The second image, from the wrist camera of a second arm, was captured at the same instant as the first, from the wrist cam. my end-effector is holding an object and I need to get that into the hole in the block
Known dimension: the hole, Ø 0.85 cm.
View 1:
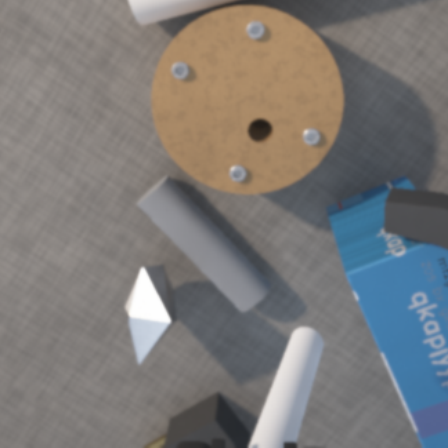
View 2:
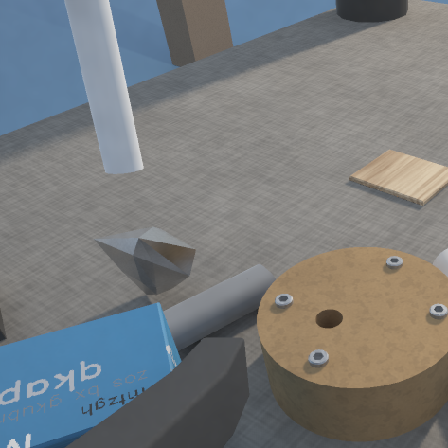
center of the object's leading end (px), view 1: (307, 341)
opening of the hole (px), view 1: (260, 130)
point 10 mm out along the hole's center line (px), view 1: (260, 137)
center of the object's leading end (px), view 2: (124, 169)
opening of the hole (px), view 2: (329, 318)
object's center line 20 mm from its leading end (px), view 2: (103, 75)
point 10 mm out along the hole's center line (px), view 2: (326, 294)
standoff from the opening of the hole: 59.0 mm
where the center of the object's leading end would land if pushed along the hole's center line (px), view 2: (187, 349)
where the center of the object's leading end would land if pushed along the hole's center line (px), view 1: (294, 242)
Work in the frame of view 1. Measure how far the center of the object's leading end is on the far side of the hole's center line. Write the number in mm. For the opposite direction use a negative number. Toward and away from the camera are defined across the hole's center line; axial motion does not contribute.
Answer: 41.5
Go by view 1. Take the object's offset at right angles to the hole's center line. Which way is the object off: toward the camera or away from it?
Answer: Away from the camera, 41.5 mm.
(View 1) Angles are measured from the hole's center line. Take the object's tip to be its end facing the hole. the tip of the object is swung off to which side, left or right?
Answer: right
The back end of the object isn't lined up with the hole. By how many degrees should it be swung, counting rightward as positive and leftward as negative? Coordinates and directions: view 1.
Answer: +15°
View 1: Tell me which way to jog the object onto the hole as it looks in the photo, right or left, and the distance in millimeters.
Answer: Left, 9.2 millimeters
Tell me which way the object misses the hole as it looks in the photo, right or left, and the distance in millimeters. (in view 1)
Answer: Right, 9.2 millimeters
